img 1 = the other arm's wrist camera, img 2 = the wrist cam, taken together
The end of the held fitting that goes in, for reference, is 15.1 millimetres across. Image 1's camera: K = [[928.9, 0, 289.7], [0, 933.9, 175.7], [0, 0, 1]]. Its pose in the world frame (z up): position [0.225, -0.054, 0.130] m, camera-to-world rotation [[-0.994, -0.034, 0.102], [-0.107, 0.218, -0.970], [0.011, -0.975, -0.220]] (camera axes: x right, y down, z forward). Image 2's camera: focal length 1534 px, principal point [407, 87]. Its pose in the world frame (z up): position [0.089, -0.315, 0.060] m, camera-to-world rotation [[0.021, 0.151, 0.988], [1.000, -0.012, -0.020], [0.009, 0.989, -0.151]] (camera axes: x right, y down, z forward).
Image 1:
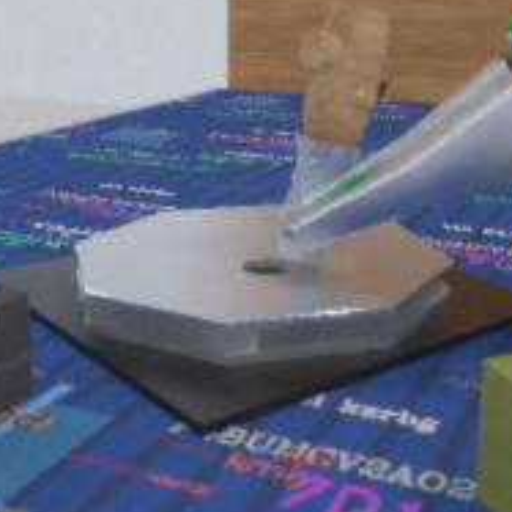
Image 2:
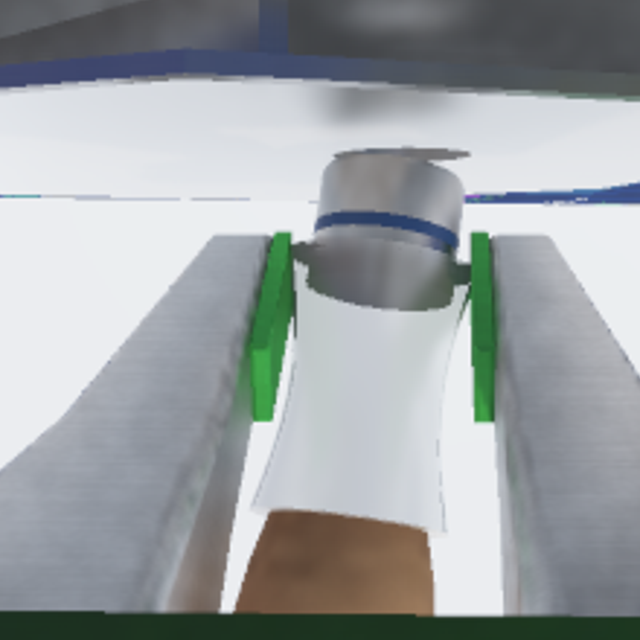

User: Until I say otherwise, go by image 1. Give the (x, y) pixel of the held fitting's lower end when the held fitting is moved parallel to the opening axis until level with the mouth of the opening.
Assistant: [300, 267]
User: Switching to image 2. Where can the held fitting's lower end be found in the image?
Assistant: [394, 176]
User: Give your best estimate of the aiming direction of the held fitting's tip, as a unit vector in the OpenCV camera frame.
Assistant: [0.12, -0.93, 0.35]
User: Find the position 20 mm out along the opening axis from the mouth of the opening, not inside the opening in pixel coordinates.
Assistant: [404, 336]
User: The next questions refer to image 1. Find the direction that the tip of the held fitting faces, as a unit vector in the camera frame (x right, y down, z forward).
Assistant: [-0.24, 0.97, 0.11]
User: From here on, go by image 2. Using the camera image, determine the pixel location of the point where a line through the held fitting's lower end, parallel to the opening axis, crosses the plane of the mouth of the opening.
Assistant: [394, 145]
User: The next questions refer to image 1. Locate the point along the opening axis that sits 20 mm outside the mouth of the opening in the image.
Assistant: [267, 202]
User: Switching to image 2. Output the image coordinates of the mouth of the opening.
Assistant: [402, 155]
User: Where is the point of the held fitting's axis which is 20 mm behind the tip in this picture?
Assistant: [369, 364]
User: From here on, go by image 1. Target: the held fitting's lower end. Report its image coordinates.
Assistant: [300, 257]
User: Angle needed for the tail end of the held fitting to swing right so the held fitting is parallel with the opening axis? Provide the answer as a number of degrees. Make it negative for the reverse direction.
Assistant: -13
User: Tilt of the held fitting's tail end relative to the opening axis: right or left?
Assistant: Right
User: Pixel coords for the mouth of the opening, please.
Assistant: [267, 267]
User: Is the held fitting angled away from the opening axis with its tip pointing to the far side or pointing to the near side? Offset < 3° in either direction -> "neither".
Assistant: Near side
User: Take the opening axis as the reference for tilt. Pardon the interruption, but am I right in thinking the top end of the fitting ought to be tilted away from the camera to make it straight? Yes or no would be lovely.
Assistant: No
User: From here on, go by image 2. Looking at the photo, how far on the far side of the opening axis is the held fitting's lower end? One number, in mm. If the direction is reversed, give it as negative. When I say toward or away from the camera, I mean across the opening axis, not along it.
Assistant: -10.1
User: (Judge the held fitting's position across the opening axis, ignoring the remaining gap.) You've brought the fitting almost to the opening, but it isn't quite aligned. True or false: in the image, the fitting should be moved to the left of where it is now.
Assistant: False
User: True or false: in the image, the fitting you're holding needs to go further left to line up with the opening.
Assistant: False
